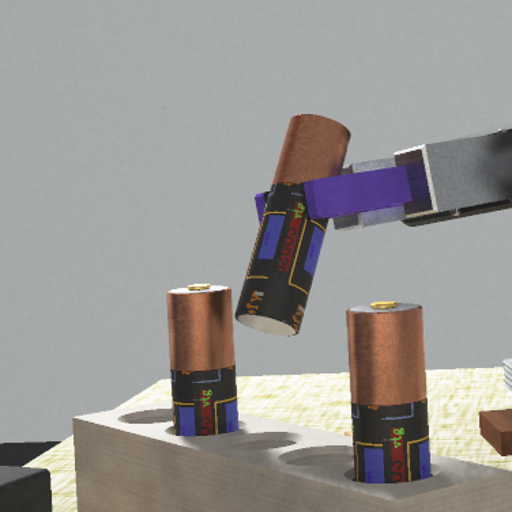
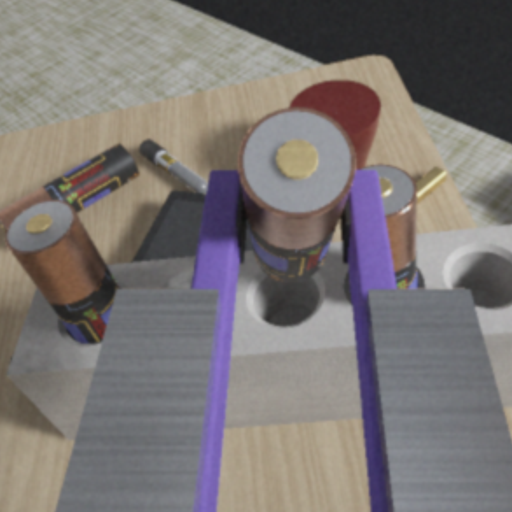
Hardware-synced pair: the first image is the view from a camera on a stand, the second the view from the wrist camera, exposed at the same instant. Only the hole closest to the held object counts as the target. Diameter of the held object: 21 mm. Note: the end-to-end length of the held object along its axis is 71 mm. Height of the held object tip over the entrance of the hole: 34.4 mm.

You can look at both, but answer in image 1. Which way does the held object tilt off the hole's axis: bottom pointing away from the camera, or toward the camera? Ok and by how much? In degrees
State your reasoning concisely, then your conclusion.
If it were straight, the held object would be seen about 83° from end-on
It's seen about 104° from end-on
Its back end leans 104 - 83 = 21° away from the camera, so its bottom points toward the camera
Final answer: toward, 21°
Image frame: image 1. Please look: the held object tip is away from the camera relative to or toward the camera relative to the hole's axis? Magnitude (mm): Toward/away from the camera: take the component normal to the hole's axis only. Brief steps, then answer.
Image 1: bottom at (266, 325), hole at (261, 440)
Image 2: bottom at (290, 246), hole at (285, 293)
Let g be the gap along the axis, d the offset away from image 1's camera, and s the offset to the right in image 1
s ≈ 3.4 mm
In image 1 it looks 35.7 mm out along the axis: 0.98 g + 0.2 d = 35.7
In image 2 it looks 4.6 mm across the axis (right is positive): 0.72 d - 0.69 s = 4.6
Solving: g = 34.5 mm, d = 9.6 mm
Final answer: away, 9.6 mm
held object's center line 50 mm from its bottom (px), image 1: (305, 181)
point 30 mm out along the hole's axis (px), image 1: (256, 344)
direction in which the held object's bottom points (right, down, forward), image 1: [-0.22, 0.90, -0.38]
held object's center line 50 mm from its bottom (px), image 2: (294, 194)
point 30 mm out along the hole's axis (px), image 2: (271, 236)
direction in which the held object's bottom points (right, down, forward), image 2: [-0.02, 0.32, 0.95]
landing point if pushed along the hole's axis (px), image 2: (304, 312)
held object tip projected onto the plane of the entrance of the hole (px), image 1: (272, 433)
